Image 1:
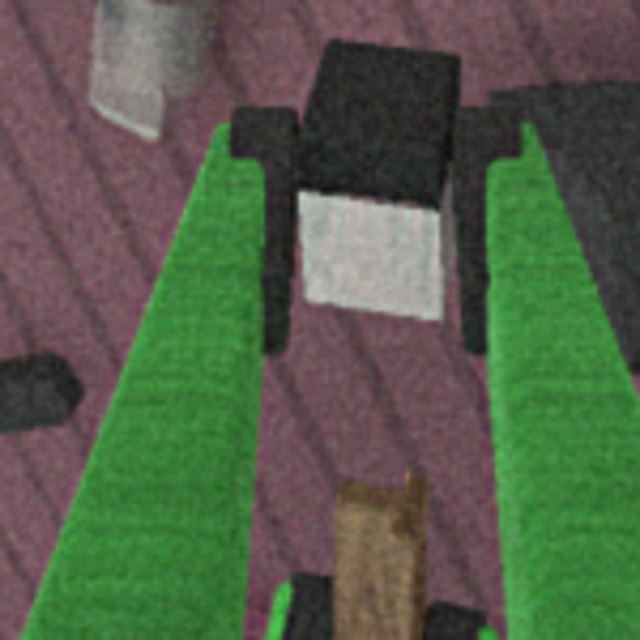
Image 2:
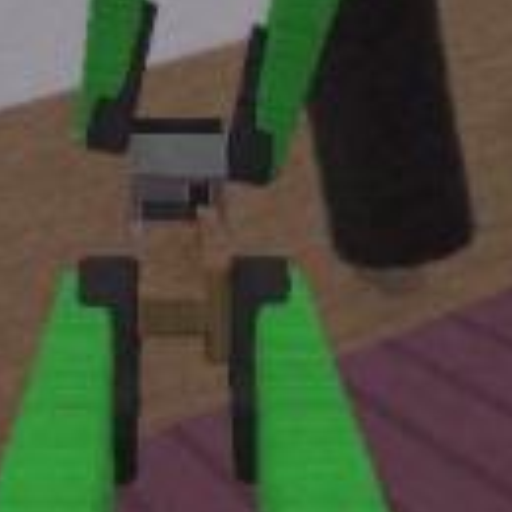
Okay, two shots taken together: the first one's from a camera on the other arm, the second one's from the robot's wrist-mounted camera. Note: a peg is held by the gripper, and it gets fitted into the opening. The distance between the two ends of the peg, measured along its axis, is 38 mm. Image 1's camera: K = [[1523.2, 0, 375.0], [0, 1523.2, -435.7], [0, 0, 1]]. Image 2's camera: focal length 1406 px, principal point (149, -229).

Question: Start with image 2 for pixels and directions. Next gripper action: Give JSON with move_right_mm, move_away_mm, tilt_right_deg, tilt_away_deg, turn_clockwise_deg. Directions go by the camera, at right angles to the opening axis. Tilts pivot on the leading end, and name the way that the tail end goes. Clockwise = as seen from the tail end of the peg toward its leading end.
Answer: {"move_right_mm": -0.4, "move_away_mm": 8.5, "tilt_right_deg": -1, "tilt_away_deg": 14, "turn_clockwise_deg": 1}
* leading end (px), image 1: (380, 496)
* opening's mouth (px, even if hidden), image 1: (386, 256)
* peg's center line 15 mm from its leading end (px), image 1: (378, 609)
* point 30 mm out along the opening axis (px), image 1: (392, 438)
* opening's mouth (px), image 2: (177, 220)
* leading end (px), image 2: (180, 245)
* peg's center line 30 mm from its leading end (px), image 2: (183, 297)
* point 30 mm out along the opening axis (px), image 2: (177, 317)
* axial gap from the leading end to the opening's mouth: 28.0 mm
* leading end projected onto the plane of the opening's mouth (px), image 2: (179, 163)
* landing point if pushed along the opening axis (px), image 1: (373, 323)
